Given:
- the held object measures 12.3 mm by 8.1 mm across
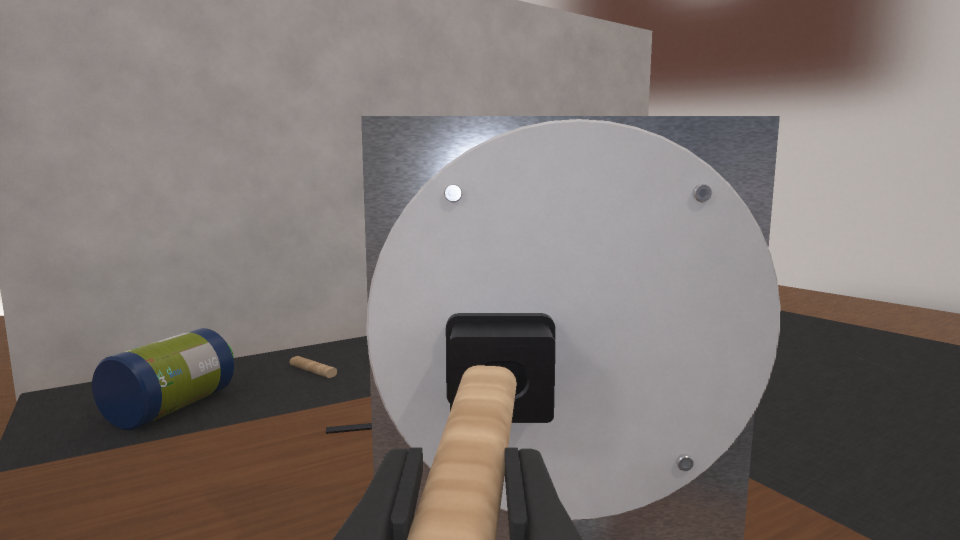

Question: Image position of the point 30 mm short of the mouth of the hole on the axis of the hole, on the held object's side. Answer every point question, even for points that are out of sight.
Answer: [507, 429]
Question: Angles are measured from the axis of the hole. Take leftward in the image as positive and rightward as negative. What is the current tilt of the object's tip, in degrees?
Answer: -7°
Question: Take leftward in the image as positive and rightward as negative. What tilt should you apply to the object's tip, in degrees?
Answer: 7°
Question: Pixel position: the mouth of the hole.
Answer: [502, 380]
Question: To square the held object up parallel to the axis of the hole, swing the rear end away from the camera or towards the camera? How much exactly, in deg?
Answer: 5° towards
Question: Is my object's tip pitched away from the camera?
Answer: No.
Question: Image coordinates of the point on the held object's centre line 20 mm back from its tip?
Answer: [477, 431]
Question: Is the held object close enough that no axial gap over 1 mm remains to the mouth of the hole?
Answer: no
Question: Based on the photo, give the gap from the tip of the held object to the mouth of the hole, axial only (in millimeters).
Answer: 28.0
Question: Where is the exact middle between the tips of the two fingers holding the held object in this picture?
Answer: [463, 458]
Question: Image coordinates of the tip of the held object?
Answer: [489, 382]
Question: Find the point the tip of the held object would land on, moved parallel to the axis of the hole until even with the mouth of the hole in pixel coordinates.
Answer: [487, 344]
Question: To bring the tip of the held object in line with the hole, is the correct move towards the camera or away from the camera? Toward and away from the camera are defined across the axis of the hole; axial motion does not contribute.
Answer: away
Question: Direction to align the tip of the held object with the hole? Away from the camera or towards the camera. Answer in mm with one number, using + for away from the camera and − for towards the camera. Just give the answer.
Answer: 10.5
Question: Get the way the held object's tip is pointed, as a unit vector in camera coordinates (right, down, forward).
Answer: [0.12, -0.26, 0.96]
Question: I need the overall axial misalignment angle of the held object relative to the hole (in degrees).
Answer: 9
